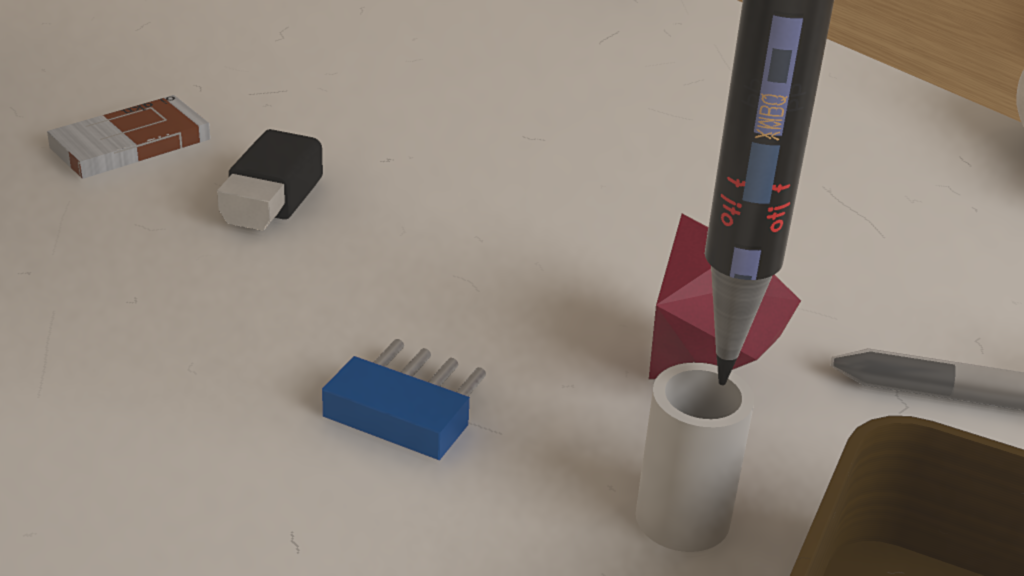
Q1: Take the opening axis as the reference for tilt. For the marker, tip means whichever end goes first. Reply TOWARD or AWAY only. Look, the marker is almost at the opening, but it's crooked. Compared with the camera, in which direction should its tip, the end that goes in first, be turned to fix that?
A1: TOWARD

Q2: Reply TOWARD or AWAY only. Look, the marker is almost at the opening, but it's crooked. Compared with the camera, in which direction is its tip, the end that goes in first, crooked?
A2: AWAY

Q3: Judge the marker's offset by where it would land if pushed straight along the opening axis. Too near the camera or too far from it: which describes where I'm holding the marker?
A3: Too far from it.

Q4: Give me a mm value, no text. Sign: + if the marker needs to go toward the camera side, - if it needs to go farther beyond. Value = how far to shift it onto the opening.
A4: 3.5

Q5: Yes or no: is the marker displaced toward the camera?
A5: No

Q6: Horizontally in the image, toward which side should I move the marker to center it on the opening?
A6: The left.

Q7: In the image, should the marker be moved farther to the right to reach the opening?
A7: No
